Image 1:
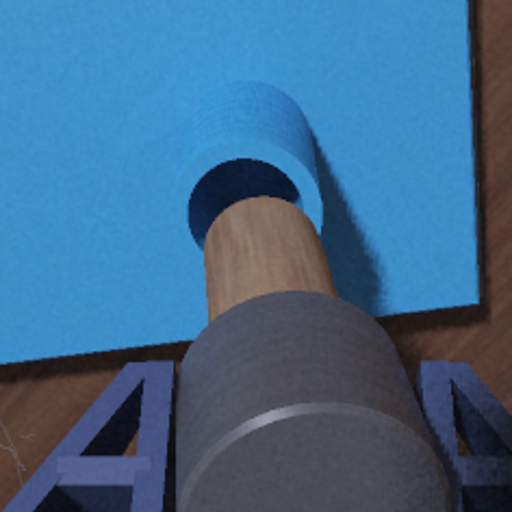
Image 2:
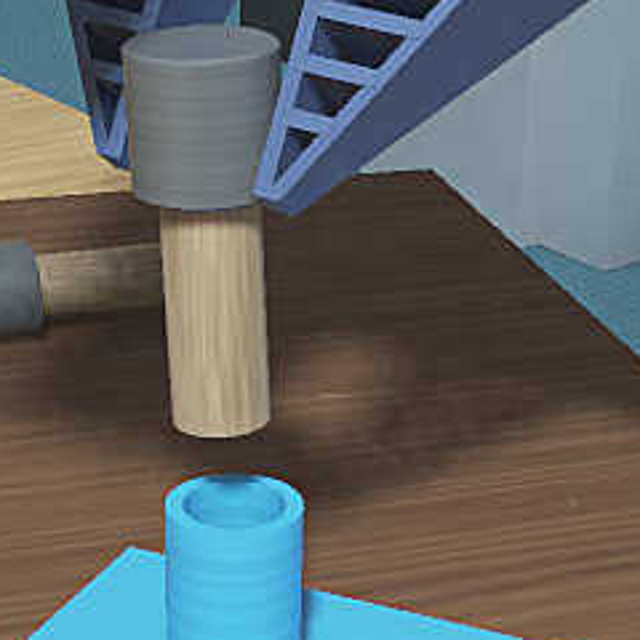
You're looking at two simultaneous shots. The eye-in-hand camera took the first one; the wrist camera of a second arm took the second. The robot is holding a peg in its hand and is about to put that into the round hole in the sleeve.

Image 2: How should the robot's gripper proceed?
Tilt the peg's tail end 3 deg right and 2 deg closer to the camera, pivoting on its tip. Shift the peg 1.7 mm right and 0.8 mm closer to the camera. Then push it straight in.
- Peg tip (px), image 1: x=262, y=253
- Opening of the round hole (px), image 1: x=245, y=215
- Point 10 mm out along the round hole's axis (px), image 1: x=245, y=248
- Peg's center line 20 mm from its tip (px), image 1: x=279, y=336
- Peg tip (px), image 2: x=222, y=417
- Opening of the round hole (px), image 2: x=234, y=504
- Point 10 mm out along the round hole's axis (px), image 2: x=235, y=435
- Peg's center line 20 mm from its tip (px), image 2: x=213, y=270
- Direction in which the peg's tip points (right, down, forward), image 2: [0.01, 0.92, 0.40]
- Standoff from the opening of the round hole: 12.1 mm
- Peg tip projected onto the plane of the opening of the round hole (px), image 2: x=221, y=501
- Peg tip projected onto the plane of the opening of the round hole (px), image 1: x=261, y=213
